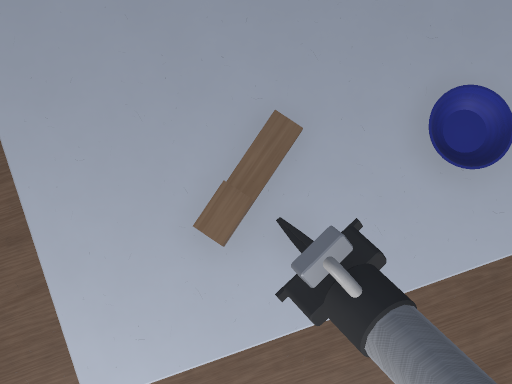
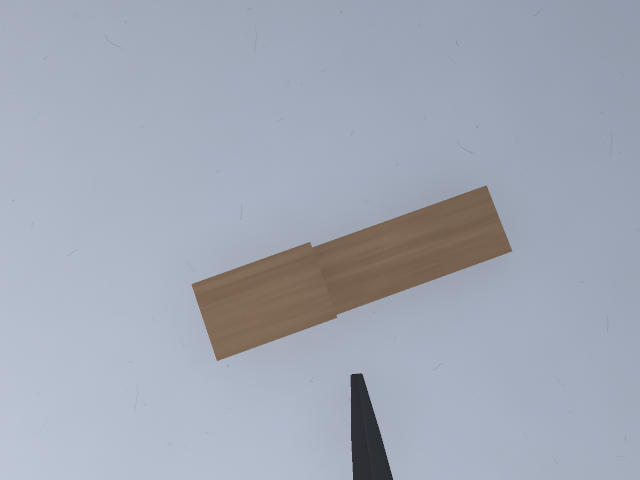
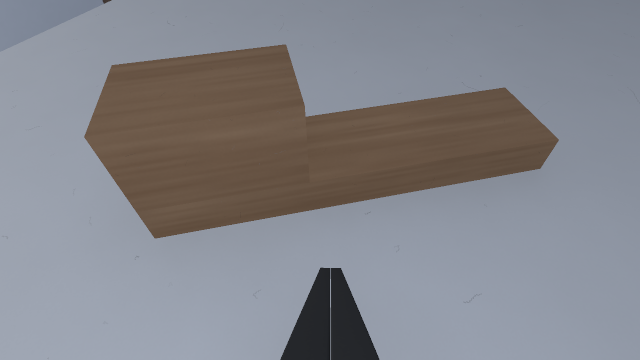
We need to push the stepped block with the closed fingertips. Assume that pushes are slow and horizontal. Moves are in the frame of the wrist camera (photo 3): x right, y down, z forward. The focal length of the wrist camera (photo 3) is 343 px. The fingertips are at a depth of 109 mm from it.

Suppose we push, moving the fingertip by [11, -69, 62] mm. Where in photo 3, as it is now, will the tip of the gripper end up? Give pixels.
[347, 106]

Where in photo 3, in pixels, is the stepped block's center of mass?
[297, 143]

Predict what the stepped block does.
It slides, and turns counterclockwise by about 40° (seen from above).
